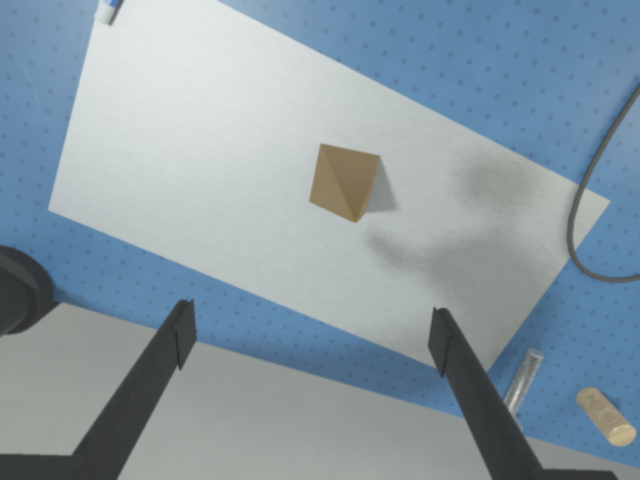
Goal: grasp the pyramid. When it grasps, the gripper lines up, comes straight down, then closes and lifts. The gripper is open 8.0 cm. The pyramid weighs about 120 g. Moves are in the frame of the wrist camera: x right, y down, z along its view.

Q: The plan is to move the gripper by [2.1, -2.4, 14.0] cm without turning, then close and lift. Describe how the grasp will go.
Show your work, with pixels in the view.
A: Open fingertips: [289, 244] and [406, 248]
Their height above the table: 10.7 cm
Way in: clear.
Between the pads: nothing. They close 1.1 cm to the side of it.
Answer: The fingers miss it, and close on air.
